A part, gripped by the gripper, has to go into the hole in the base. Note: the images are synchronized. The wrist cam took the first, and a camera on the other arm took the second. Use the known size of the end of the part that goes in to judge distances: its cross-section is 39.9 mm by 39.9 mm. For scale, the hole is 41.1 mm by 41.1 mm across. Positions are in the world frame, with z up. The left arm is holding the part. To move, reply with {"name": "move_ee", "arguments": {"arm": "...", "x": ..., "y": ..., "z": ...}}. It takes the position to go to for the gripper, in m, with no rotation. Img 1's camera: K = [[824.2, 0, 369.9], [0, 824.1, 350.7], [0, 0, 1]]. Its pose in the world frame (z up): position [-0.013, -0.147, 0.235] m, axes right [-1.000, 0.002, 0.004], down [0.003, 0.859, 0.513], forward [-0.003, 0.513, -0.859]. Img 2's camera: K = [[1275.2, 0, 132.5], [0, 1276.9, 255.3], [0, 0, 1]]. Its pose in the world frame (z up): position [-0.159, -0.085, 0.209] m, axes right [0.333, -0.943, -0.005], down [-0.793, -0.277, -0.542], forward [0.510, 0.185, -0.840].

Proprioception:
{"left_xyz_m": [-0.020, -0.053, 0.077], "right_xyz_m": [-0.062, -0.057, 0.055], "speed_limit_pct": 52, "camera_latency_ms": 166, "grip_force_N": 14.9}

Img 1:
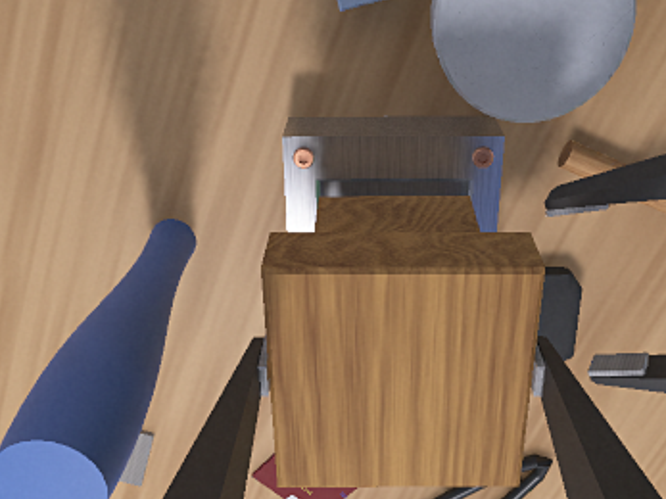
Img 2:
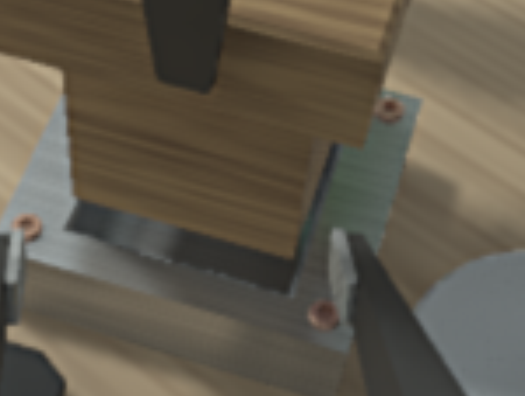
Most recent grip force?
14.9 N
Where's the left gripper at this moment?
[-0.020, -0.053, 0.077]
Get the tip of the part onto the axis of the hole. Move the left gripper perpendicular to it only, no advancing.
{"name": "move_ee", "arguments": {"arm": "left", "x": -0.020, "y": -0.053, "z": 0.077}}
